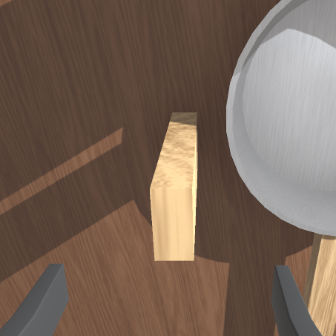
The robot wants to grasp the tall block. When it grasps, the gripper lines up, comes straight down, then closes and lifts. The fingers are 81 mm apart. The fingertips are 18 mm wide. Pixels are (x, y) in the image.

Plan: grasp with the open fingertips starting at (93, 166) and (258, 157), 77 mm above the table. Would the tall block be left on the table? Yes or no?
No
